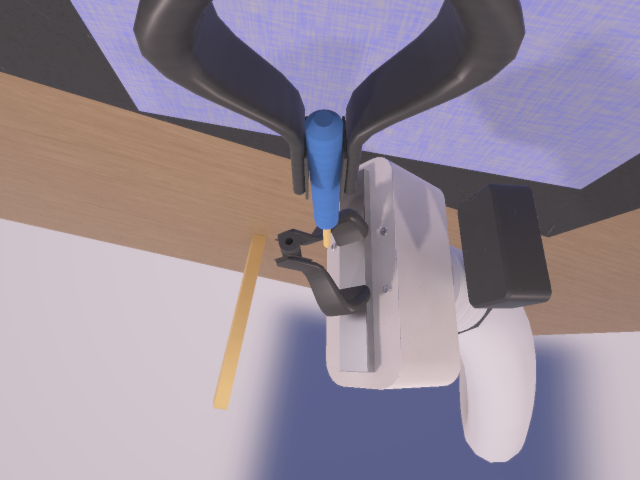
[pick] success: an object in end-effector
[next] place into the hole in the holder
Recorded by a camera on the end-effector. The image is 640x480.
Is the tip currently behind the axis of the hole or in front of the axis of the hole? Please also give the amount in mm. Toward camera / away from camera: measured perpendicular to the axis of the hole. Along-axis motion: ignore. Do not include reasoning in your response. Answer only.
15.1 mm in front

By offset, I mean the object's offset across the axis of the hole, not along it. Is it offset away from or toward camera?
Toward

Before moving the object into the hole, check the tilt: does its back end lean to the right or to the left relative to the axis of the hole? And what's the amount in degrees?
1° left

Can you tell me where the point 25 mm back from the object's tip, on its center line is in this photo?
(326, 224)

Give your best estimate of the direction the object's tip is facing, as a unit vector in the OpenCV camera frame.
[0.03, 0.34, 0.94]

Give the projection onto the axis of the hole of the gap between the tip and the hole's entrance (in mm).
28.2

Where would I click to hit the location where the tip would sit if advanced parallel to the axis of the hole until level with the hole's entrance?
(326, 266)
